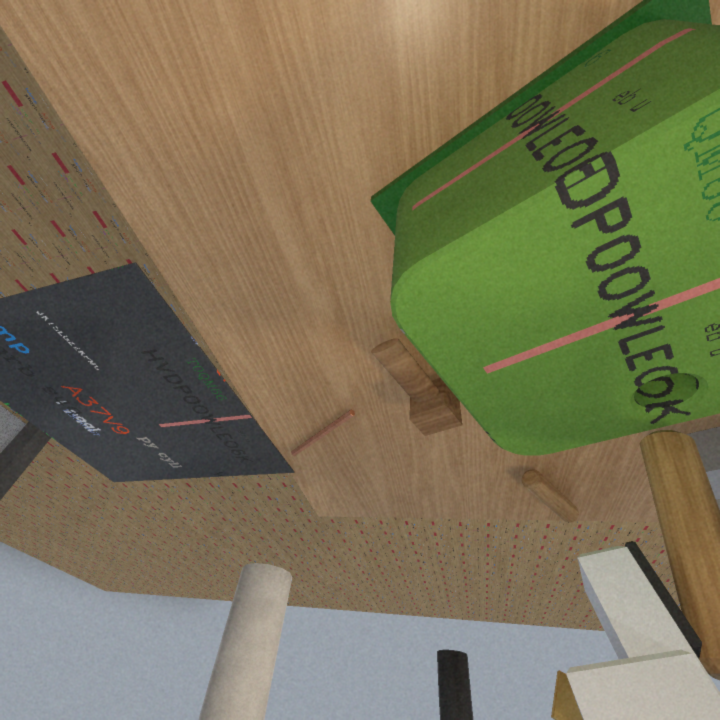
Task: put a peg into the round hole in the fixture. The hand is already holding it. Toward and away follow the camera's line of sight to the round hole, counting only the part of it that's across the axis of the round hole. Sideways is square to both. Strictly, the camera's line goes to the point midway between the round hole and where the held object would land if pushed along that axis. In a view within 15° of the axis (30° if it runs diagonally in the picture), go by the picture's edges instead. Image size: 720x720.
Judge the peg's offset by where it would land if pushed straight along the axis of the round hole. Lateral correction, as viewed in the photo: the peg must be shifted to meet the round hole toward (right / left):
Right
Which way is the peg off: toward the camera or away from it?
Away from the camera, 15.6 mm.
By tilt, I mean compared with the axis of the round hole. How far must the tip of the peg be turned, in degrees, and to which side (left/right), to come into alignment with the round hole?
9.4 degrees, left
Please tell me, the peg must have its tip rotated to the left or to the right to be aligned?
To the left.
